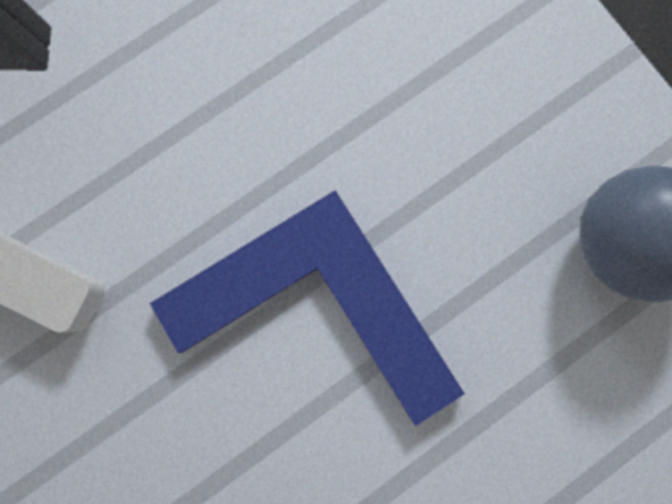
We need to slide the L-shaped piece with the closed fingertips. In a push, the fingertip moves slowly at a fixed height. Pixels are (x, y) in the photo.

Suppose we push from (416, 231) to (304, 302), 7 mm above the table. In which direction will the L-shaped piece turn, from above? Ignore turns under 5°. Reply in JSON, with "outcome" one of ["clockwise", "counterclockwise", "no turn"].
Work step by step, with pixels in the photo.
In the photo, it goes mostly left.
The center of mass is at (317, 297).
The push's line passes through the center of mass.
Pushing left, through the center of mass, slides it with almost no turn.
Answer: {"outcome": "no turn"}
